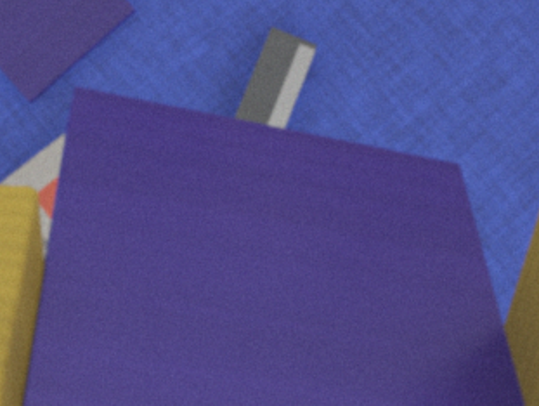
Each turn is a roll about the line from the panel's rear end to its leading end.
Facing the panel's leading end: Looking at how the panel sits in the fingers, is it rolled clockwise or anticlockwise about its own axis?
anticlockwise
